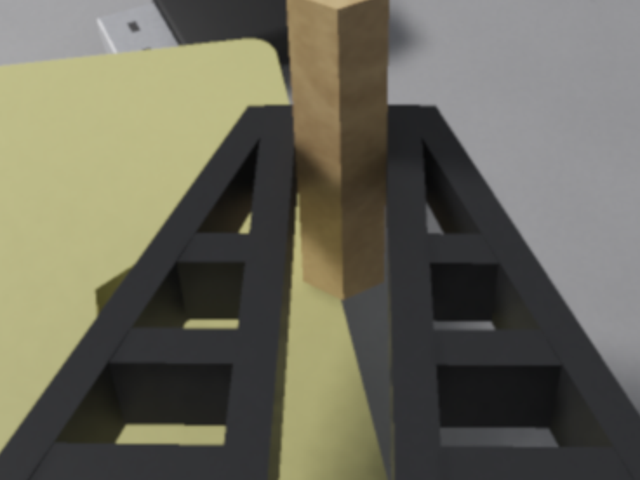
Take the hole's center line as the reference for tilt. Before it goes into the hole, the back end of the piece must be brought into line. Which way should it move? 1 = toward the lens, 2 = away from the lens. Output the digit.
1
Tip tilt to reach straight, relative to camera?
6° away from the camera.
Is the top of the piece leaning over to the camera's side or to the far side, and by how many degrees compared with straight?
To the far side, 6 degrees.
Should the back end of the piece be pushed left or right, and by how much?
Right, 4°
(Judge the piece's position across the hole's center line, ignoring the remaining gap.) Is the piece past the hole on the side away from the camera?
Yes
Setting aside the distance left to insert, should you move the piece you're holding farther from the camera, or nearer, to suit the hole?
Nearer
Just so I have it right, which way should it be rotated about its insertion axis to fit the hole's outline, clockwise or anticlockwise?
Anticlockwise
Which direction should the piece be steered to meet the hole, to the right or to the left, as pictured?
It should be steered to the left.
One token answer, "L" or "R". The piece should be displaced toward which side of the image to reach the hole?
L
